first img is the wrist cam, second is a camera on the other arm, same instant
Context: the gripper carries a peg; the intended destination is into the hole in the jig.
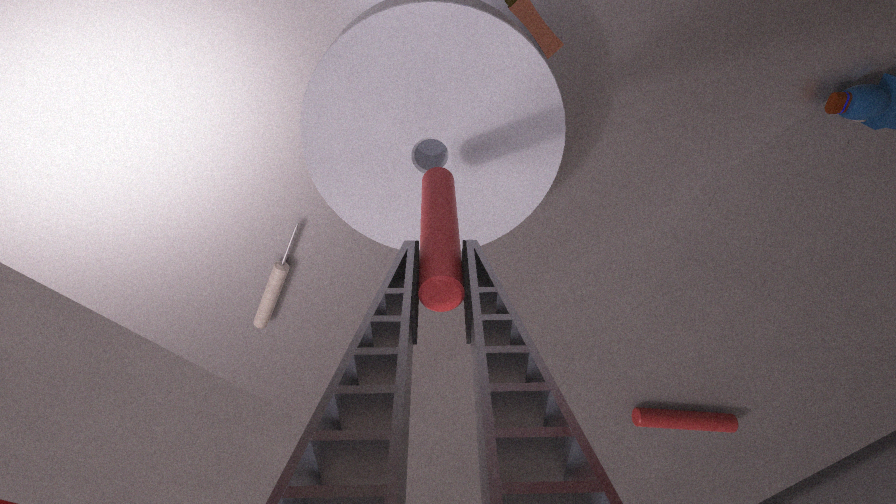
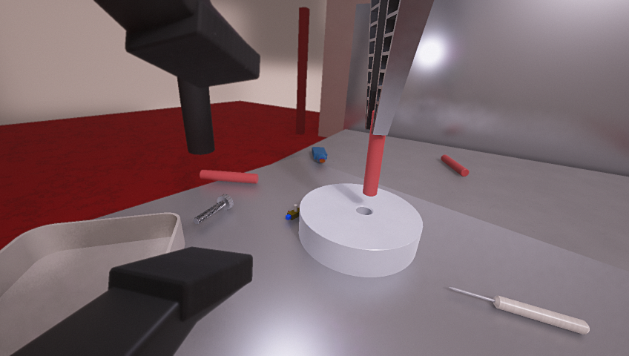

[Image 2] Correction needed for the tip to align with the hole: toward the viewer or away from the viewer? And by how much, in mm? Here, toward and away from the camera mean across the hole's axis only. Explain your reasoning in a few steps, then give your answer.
Image 2: tip at [369, 193], hole at [364, 209]
Image 1: tip at [438, 180], hole at [431, 156]
Let g be the gap along the axis, d the offset away from image 2's camera, and s the offset to the right in image 2
s ≈ 2.9 mm
In image 2 it looks 17.9 mm out along the axis: 0.86 g + 0.5 d = 17.9
In image 1 it looks 3.2 mm across the axis (right is positive): 0.94 d - 0.33 s = 3.2
Solving: g = 18.2 mm, d = 4.4 mm
=> Toward, 4.4 mm

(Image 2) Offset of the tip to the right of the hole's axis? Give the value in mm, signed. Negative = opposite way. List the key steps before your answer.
Tip at [369, 193], hole at [364, 209]
Gap along the axis ≈ 18.2 mm
Pushed straight in, it lands at [367, 208]
Its miss has a component of 2.8 px to the right
Scale that way ≈ 0.95 px/mm
Offset = 2.8 / 0.95 = 2.9 mm
=> 2.9

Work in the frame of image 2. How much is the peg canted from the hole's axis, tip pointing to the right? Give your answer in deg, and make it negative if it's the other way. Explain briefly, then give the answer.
Tip at [369, 193]
50 mm back along its center line: [375, 148]
If it were straight, that would be at [377, 148]
The difference has a component of 1.3 px to the left
At about 1.05 px/mm, that's 1.3 / 1.05 = 1.2 mm
Its back end leans asin(1.2 / 50) = 1° that way, so its tip points to the right
=> 1
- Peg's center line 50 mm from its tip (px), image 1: [439, 237]
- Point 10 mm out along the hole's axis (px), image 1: [431, 165]
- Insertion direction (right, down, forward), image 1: [-0.02, -0.58, 0.82]
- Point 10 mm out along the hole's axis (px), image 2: [365, 201]
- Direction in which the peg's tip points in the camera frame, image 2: [-0.04, 0.92, 0.39]
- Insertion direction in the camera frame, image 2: [-0.06, 0.92, 0.39]
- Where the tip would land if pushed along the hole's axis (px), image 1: [437, 164]
